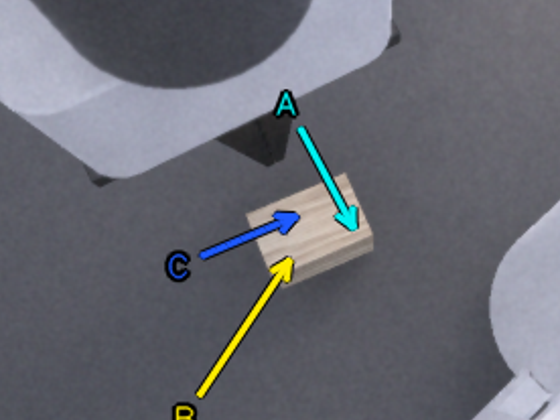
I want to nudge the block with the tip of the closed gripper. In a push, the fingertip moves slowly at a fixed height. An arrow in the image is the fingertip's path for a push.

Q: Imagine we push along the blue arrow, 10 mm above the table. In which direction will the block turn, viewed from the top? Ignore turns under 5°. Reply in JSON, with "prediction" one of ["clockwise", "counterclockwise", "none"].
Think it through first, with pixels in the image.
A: The push goes from [202, 255] to [294, 216].
In the image, it goes mostly right.
The center of mass is at [313, 233].
The push's line passes above the center of mass.
Pushing right, above the center of mass, turns it clockwise.
Answer: {"prediction": "clockwise"}
